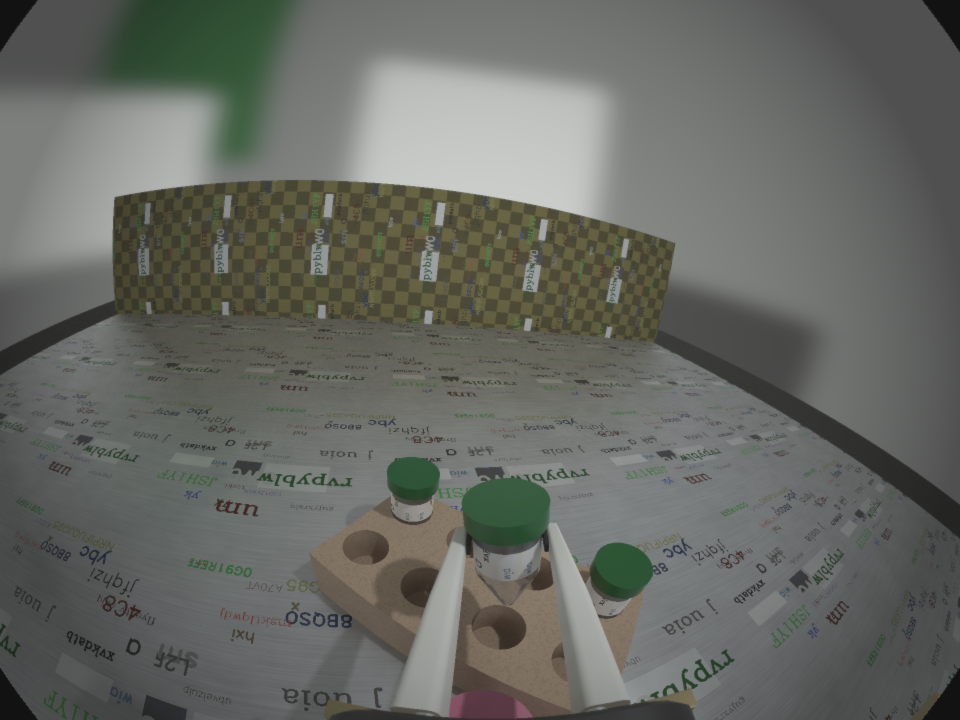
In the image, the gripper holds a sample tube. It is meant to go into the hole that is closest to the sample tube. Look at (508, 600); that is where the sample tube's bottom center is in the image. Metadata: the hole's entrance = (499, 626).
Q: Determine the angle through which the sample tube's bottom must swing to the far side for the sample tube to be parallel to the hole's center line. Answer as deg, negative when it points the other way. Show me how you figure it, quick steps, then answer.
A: Bottom at (508, 600)
50 mm back along its center line: (506, 523)
If it were straight, that would be at (531, 533)
The difference has a component of 5.1 px to the far side
At about 1.71 px/mm, that's 5.1 / 1.71 = 3.0 mm
Its tail end leans asin(3.0 / 50) = 3° that way, so its bottom points to the near side
=> +3

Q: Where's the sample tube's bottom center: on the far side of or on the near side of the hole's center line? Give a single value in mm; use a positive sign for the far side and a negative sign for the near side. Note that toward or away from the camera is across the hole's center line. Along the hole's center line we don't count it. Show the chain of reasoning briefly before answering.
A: Bottom at (508, 600), hole at (499, 626)
Gap along the axis ≈ 26.1 mm
Pushed straight in, it lands at (499, 624)
Its miss has a component of 2.2 px to the far side
Scale that way ≈ 1.52 px/mm
Offset = 2.2 / 1.52 = 1.4 mm
=> +1.4

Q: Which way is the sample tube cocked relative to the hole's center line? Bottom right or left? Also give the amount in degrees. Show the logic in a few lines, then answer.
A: Bottom at (508, 600)
50 mm back along its center line: (506, 523)
If it were straight, that would be at (531, 533)
The difference has a component of 26.9 px left
At about 2.49 px/mm, that's 26.9 / 2.49 = 10.8 mm
Its tail end leans asin(10.8 / 50) = 12° that way, so its bottom points right
=> 12 deg right
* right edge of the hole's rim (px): (525, 634)
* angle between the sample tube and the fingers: 90 deg
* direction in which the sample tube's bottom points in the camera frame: [0.05, 0.98, 0.20]
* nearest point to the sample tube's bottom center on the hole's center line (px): (508, 602)
